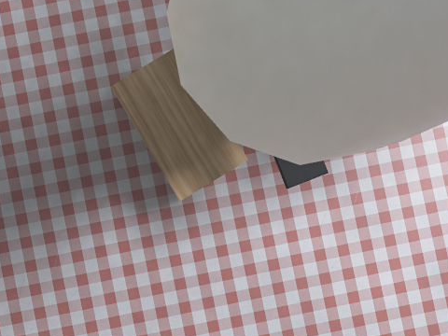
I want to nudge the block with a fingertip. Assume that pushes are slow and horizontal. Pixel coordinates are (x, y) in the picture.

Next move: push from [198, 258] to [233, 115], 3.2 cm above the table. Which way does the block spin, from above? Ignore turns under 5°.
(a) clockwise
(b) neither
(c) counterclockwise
c
